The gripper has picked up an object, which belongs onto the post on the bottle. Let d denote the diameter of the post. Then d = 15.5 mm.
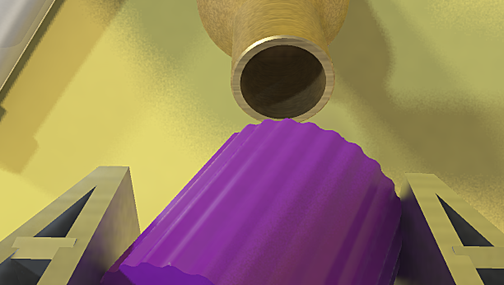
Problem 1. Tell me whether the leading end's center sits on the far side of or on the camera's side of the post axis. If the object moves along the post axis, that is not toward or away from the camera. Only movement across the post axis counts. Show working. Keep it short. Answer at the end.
Leading end at [304, 207], post at [283, 83]
Gap along the axis ≈ 26.8 mm
Pushed straight on, it lands at [287, 76]
Its miss has a component of 6.1 px towards the camera
Scale that way ≈ 5.87 px/mm
Offset = 6.1 / 5.87 = 1.0 mm
So: Camera's side

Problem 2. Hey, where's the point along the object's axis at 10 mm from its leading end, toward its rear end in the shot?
[262, 279]

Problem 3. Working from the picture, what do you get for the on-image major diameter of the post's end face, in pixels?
105

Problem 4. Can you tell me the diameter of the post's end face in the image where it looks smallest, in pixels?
90

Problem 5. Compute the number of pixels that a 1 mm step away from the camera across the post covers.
5.8

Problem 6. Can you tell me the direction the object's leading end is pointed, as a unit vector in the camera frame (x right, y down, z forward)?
[0.41, -0.45, 0.80]

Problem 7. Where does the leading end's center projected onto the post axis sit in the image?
[298, 216]
